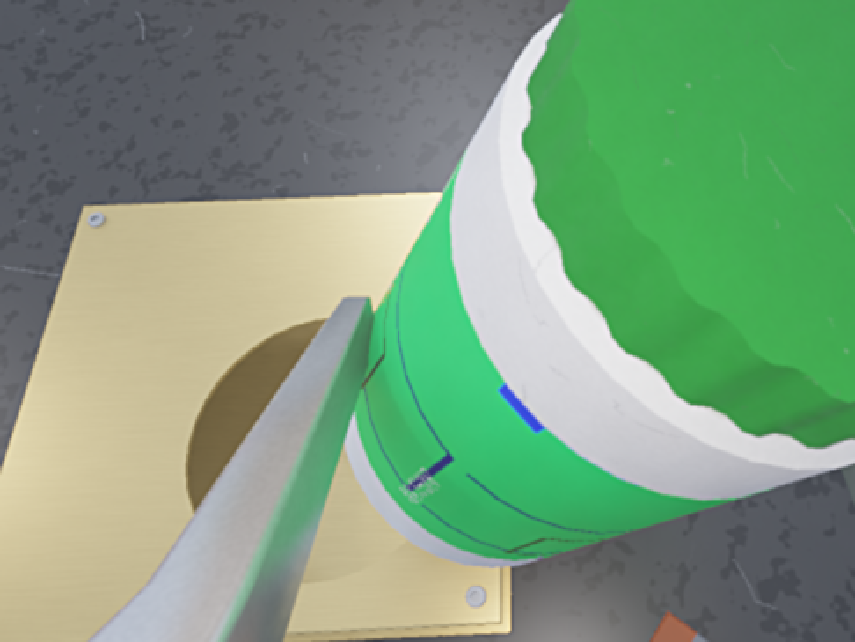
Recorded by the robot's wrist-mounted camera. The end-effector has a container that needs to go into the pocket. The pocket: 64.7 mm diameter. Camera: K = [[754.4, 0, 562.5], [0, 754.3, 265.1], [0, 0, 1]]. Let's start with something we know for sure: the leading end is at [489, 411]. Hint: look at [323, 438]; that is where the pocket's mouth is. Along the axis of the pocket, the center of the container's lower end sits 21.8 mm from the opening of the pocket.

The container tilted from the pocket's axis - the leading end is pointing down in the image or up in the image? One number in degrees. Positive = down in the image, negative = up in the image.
0
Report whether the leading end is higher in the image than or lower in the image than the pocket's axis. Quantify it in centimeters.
lower, 0.03 cm
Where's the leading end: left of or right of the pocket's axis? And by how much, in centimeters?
right, 4.19 cm
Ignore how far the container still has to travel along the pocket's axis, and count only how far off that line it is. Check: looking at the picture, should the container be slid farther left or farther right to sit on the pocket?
Farther left
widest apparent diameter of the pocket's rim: 288 px
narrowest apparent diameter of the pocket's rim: 247 px
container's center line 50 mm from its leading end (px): [594, 326]
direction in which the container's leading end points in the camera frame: [-0.42, 0.43, 0.80]
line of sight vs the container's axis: 25°
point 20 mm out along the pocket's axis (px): [297, 413]
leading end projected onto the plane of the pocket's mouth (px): [497, 440]
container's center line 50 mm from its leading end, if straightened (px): [462, 312]
